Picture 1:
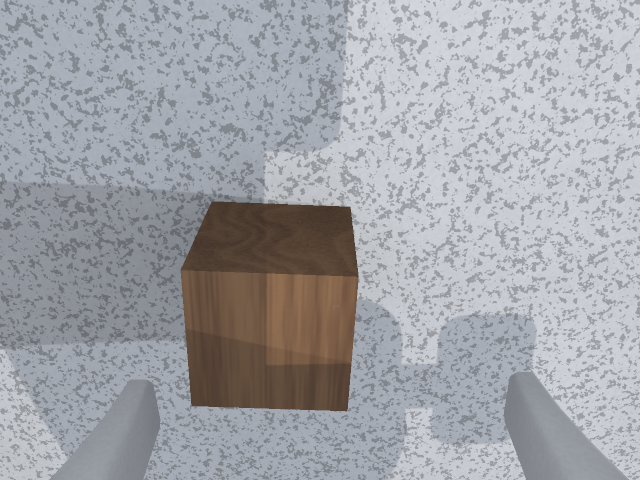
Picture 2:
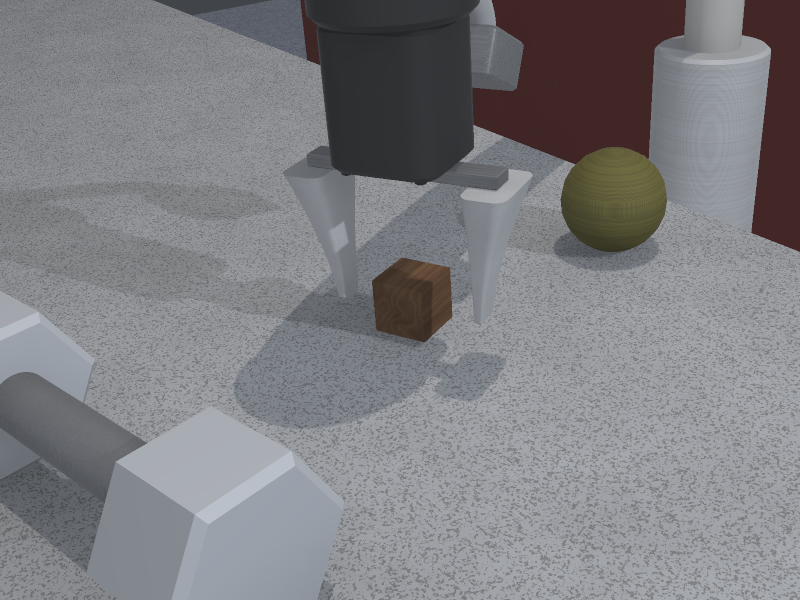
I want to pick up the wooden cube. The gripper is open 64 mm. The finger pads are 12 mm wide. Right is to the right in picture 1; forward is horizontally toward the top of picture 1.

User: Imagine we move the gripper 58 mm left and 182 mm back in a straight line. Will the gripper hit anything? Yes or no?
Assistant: Yes
